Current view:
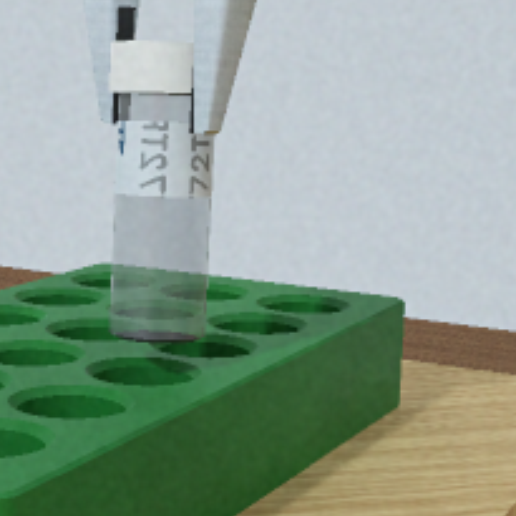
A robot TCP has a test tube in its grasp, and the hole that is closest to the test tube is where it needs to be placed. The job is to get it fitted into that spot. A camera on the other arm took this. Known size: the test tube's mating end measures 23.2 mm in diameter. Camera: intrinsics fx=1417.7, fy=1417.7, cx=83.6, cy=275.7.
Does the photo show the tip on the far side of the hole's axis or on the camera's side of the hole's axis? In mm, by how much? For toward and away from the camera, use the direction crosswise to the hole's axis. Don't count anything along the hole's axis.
Can't tell exactly from this view: somewhere between 3.0 mm to the camera's side and 8.0 mm to the far side. I'd look again from closer, or from another side.

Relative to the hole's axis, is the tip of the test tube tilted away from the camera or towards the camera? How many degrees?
towards, 4.3°

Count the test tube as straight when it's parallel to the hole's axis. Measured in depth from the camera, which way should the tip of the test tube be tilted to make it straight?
Away from the camera

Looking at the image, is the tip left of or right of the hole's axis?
right

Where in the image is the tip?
(156, 336)

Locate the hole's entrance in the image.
(143, 370)

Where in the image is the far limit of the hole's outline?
(143, 358)

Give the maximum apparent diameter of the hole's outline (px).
100 px

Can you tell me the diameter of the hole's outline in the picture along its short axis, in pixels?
25 px

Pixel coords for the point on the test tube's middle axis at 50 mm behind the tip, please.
(166, 130)

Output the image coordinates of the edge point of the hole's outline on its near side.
(142, 383)

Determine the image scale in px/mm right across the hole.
4.1

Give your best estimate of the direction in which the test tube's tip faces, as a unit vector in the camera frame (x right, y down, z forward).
[-0.04, 0.99, 0.11]

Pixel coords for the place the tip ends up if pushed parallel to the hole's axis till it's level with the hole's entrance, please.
(155, 368)

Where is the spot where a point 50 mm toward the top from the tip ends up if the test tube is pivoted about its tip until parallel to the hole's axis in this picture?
(161, 130)
